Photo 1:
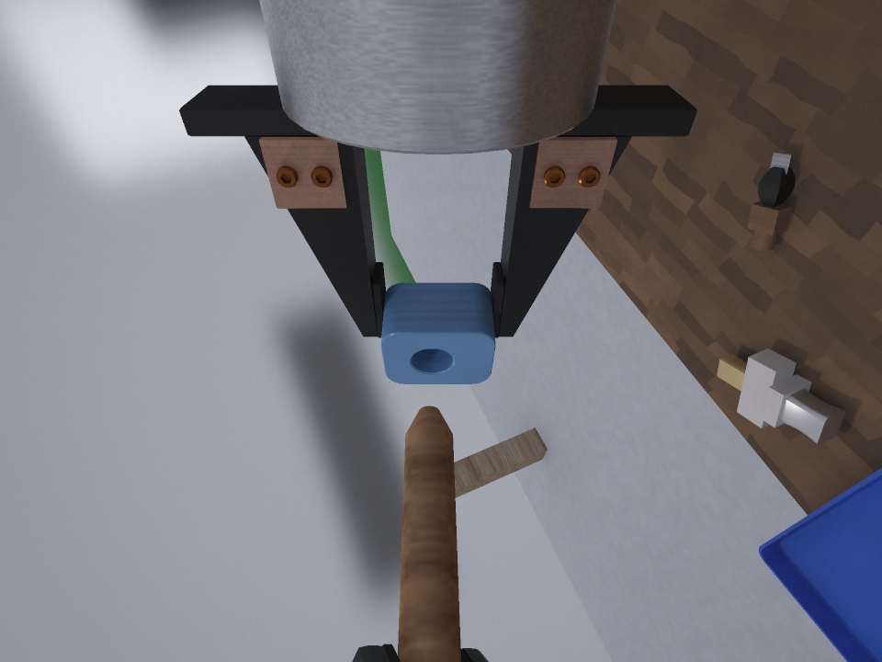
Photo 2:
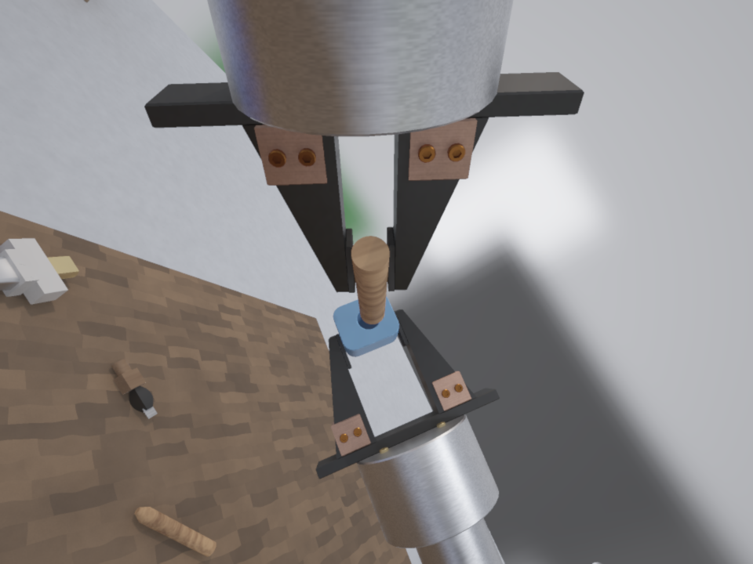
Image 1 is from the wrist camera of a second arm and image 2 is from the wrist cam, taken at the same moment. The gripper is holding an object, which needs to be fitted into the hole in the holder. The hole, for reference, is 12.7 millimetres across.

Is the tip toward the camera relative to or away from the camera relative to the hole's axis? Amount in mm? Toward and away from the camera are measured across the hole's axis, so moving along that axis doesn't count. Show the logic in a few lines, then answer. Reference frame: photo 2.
Photo 2: tip at (372, 316), hole at (368, 318)
Photo 1: tip at (429, 411), hole at (432, 362)
Let g be the gap along the axis, d the offset away from photo 2's camera, and s the offset to the right in photo 2
s ≈ 2.3 mm
In photo 2 it looks 1.0 mm out along the axis: 0.28 g + 0.96 d - 0.02 s = 1.0
In photo 1 it looks 13.1 mm out along the axis: 0.82 g + 0.54 d - 0.18 s = 13.1
Solving: g = 19.5 mm, d = -4.6 mm
Answer: Toward, 4.6 mm
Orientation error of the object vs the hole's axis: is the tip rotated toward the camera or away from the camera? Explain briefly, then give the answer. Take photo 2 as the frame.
If it were straight, the object would be seen about 17° from end-on
It's seen about 15° from end-on
Its rear end leans 17 - 15 = 2° toward the camera, so its tip points away from the camera
Answer: Away
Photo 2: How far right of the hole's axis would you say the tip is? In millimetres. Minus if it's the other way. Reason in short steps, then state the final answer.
Tip at (372, 316), hole at (368, 318)
Gap along the axis ≈ 19.5 mm
Pushed straight in, it lands at (372, 326)
Its miss has a component of 4.1 px right
Scale that way ≈ 1.79 px/mm
Offset = 4.1 / 1.79 = 2.3 mm
Answer: 2.3
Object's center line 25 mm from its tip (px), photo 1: (429, 504)
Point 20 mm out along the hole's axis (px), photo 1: (431, 422)
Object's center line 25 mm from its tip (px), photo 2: (372, 302)
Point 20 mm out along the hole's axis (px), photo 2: (367, 307)
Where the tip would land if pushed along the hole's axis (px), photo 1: (430, 352)
